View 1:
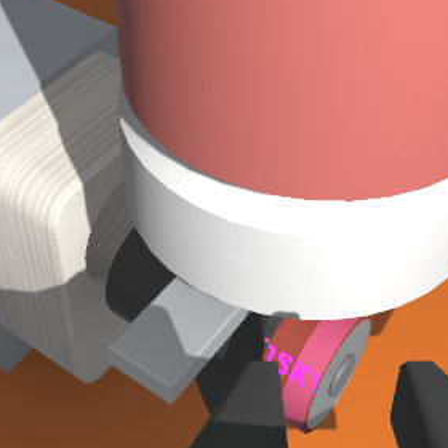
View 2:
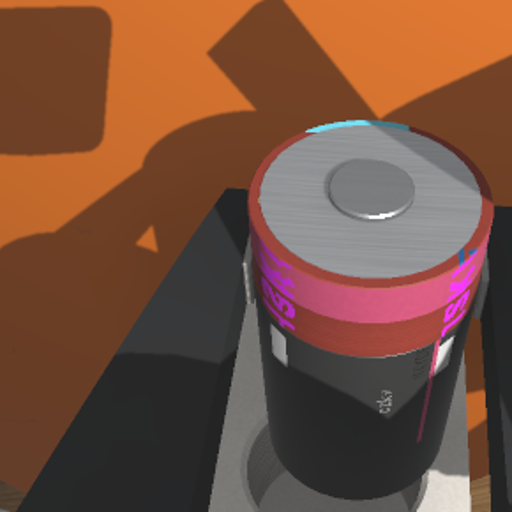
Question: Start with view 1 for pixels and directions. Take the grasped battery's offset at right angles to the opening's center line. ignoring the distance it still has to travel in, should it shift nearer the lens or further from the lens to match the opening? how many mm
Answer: nearer the lens, 2.8 mm
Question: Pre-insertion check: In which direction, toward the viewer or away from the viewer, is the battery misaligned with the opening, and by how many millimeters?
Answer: Away from the viewer, 2.8 mm
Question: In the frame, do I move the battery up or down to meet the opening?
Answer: up
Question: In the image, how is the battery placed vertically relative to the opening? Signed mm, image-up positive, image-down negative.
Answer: -6.2 mm
